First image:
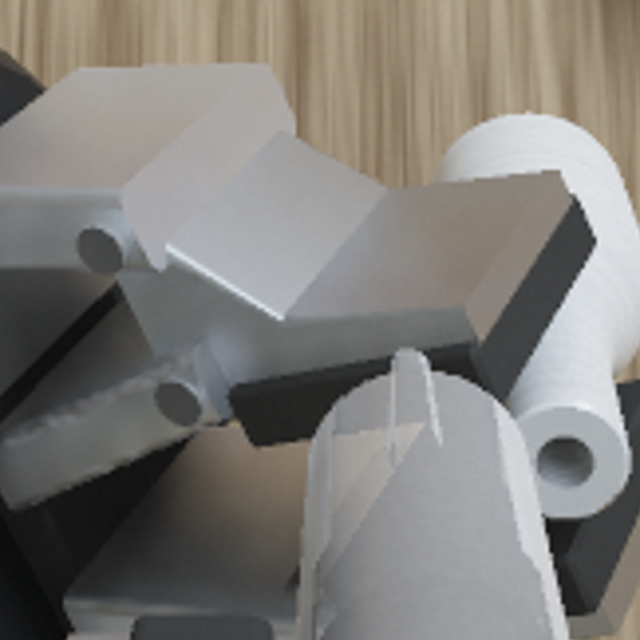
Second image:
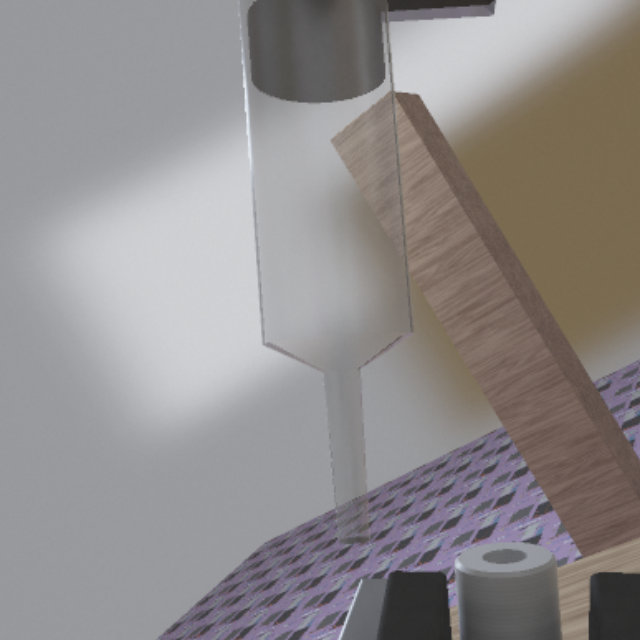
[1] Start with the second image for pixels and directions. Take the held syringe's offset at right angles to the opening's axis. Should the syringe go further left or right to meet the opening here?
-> right

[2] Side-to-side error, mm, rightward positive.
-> -14.4 mm

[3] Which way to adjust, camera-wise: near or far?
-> Far.

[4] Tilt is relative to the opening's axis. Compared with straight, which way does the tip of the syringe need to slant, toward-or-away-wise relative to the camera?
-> Away from the camera
